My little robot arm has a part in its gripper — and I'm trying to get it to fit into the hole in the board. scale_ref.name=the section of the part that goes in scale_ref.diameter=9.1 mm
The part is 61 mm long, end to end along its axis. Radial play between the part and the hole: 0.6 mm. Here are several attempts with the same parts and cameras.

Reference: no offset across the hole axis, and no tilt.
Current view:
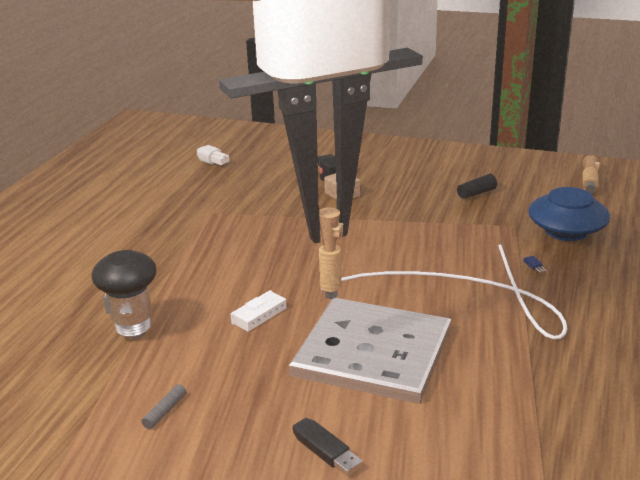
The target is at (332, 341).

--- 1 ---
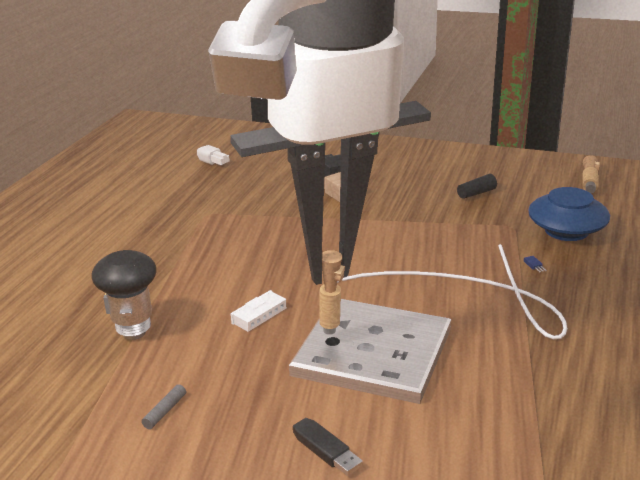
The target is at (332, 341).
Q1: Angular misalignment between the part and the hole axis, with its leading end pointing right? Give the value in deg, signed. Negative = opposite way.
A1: -2
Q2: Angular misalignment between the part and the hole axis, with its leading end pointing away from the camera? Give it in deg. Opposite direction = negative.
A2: 5
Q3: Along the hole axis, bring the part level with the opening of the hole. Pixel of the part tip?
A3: (329, 340)
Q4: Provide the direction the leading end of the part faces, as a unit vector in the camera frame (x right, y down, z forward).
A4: [-0.01, 0.83, 0.56]
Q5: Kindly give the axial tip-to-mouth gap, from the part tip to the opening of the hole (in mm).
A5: 7.9

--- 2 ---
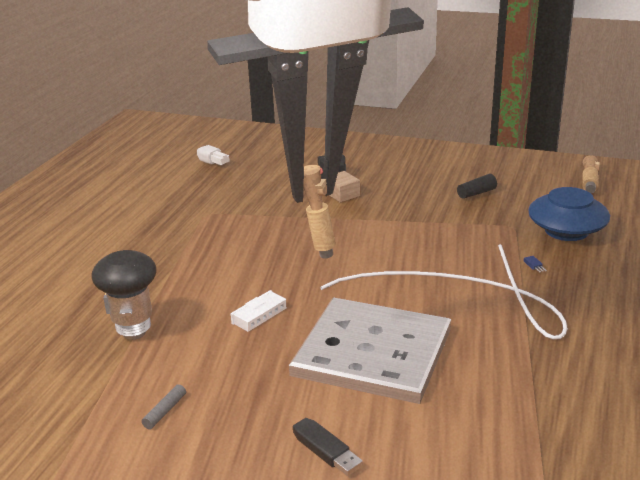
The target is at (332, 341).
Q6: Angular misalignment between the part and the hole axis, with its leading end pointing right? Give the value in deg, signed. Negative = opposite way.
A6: 9
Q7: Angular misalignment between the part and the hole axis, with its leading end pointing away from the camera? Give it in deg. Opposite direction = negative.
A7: 0
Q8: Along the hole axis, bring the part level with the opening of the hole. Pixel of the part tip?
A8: (329, 338)
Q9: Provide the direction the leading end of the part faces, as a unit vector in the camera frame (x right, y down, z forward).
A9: [0.18, 0.85, 0.49]
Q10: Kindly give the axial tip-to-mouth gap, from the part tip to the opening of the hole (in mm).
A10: 66.6

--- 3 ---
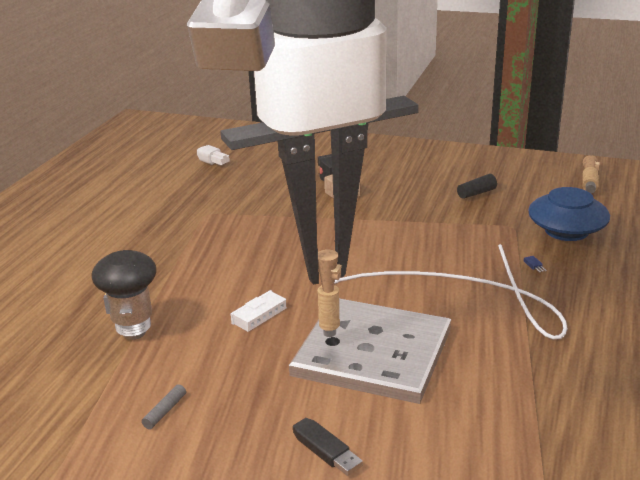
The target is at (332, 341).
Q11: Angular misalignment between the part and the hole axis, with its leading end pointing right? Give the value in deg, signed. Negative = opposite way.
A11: 0
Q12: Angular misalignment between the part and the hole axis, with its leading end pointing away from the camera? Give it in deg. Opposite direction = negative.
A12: 0
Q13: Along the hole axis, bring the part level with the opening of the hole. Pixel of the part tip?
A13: (330, 342)
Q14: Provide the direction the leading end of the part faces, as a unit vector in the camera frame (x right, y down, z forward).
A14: [0.03, 0.87, 0.49]
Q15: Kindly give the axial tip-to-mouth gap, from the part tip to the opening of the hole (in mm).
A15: 7.9

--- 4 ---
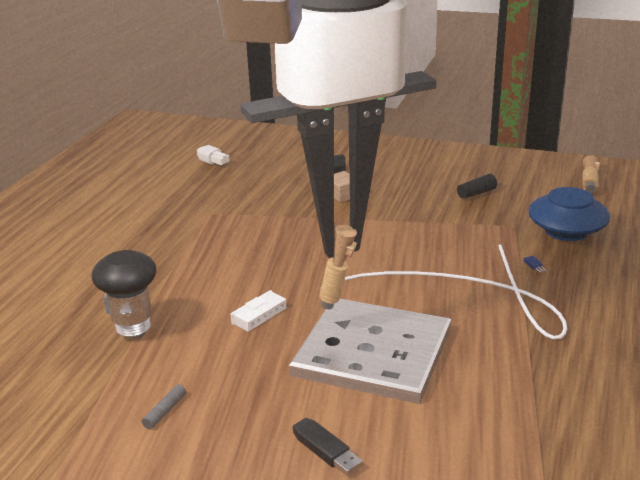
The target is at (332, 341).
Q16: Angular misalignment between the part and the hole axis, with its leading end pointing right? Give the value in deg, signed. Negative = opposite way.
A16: -13
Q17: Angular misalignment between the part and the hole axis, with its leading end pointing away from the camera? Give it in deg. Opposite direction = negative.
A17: 4
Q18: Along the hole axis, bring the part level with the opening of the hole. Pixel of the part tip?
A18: (328, 330)
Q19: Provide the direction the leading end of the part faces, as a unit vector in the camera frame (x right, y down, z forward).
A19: [-0.19, 0.82, 0.53]
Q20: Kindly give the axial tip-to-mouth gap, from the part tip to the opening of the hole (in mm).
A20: 20.8

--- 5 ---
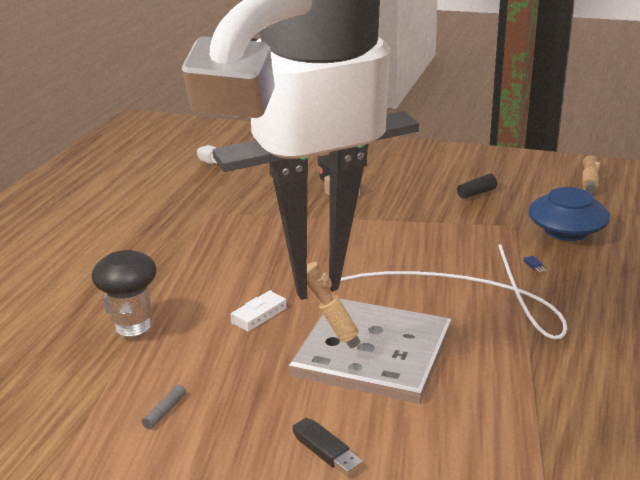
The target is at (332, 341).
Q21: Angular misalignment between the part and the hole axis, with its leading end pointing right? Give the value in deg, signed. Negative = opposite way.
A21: 28
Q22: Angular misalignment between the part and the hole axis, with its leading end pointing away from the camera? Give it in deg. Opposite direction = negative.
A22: -9
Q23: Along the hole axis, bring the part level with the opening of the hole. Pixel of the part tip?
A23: (355, 359)
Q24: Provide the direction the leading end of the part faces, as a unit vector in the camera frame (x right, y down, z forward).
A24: [0.50, 0.82, 0.30]
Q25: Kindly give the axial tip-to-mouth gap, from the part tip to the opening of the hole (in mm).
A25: 12.5

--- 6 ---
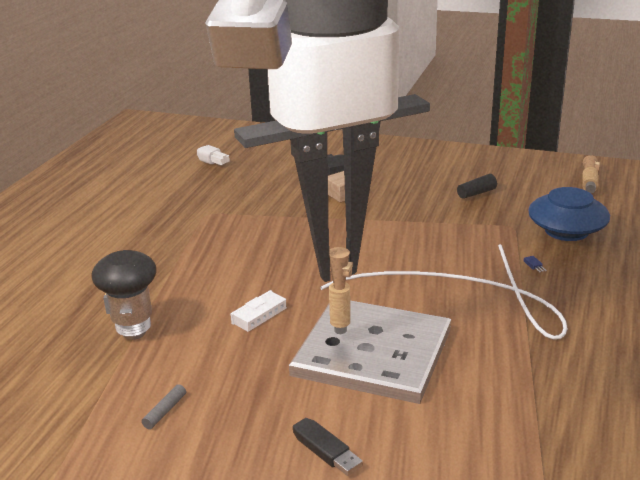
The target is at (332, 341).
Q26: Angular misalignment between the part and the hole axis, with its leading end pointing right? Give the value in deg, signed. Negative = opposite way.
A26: 0
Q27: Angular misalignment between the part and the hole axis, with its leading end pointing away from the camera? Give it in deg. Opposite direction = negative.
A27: 0
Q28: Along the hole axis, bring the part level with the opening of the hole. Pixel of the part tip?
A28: (340, 339)
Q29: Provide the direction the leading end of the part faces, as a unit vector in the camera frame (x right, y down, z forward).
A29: [0.03, 0.87, 0.49]
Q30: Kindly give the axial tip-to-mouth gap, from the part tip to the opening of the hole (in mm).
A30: 7.2

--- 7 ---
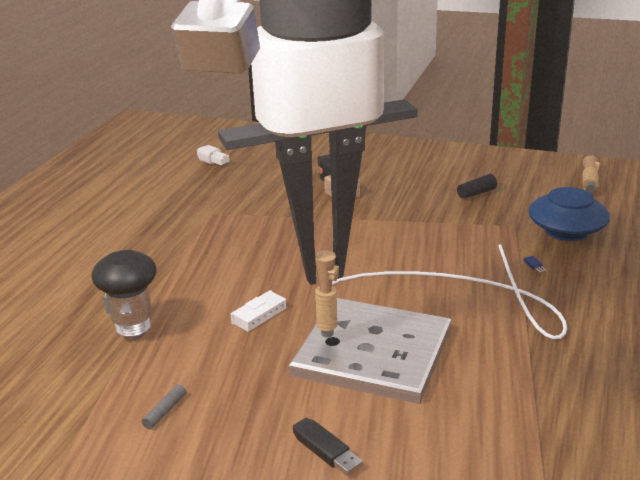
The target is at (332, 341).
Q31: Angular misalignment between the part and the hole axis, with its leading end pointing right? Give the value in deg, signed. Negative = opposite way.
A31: 0
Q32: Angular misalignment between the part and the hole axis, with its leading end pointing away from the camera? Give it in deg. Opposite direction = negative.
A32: 0
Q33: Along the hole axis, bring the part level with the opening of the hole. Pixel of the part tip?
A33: (327, 340)
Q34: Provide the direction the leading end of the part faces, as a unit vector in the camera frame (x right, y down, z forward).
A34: [0.03, 0.87, 0.49]
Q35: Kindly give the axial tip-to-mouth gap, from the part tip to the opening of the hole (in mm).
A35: 5.5
